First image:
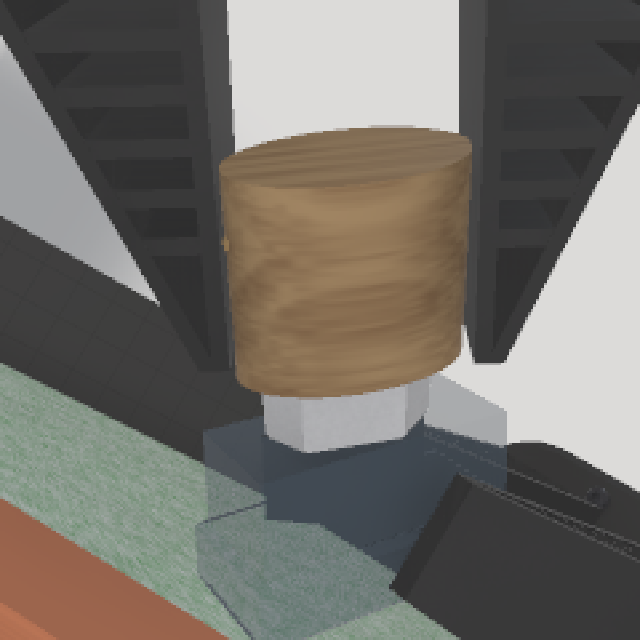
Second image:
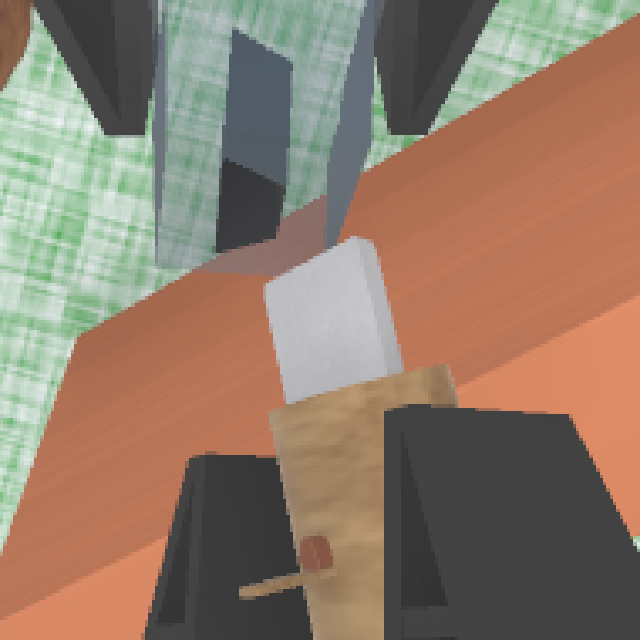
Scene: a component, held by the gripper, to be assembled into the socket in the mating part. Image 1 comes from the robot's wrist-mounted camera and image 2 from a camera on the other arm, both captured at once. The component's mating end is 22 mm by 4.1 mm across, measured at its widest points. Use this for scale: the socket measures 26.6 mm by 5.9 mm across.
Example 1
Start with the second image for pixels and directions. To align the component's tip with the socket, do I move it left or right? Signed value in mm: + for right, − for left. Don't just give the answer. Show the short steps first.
Tip at [324, 259], socket at [249, 212]
Gap along the axis ≈ 2.3 mm
Pushed straight in, it lands at [325, 236]
Its miss has a component of 76.2 px right
Scale that way ≈ 10.45 px/mm
Offset = 76.2 / 10.45 = 7.3 mm
So: -7.3
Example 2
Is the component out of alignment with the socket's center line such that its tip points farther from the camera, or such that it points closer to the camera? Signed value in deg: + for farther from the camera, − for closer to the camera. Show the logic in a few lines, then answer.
If it were straight, the component would be seen about 72° from end-on
It's seen about 82° from end-on
Its tail end leans 82 - 72 = 10° farther from the camera, so its tip points closer to the camera
So: -10
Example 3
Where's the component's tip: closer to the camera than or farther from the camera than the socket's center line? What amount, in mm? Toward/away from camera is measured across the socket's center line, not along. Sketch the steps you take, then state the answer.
The second image: tip at [324, 259], socket at [249, 212]
The first image: tip at [351, 435], socket at [357, 421]
Let g be the gap along the axis, d the offset away from the second image's camera, and s the offset to the right in the second image
s ≈ 7.3 mm
In the second image it looks 4.1 mm out along the axis: 0.94 g + 0.34 d - 0.01 s = 4.1
In the first image it looks -0.7 mm across the axis (right is positive): -0.83 d + 0.56 s = -0.7
Solving: g = 2.4 mm, d = 5.8 mm
So: 5.8 mm farther
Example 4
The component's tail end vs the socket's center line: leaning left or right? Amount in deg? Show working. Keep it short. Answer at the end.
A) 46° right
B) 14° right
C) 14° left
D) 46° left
Tip at [324, 259]
20 mm back along its center line: [372, 473]
If it were straight, that would be at [318, 474]
The difference has a component of 55.3 px right
At about 11.03 px/mm, that's 55.3 / 11.03 = 5.0 mm
Its tail end leans asin(5.0 / 20) = 14° that way, so its tip points left
So: B
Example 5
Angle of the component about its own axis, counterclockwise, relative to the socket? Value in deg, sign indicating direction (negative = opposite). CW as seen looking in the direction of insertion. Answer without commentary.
-19
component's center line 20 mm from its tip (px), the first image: [350, 311]
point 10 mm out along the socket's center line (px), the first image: [355, 353]
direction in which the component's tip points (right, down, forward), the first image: [0.00, 0.84, 0.54]
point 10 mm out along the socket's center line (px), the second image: [243, 317]
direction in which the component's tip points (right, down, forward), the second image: [-0.21, -0.92, 0.33]
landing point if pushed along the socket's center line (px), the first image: [352, 451]
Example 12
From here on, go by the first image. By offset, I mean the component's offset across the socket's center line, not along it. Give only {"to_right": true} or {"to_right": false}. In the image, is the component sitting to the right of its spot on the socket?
{"to_right": false}
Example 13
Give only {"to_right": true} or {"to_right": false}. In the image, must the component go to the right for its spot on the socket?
{"to_right": true}
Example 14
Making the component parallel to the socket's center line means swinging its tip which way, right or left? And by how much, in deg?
1° right
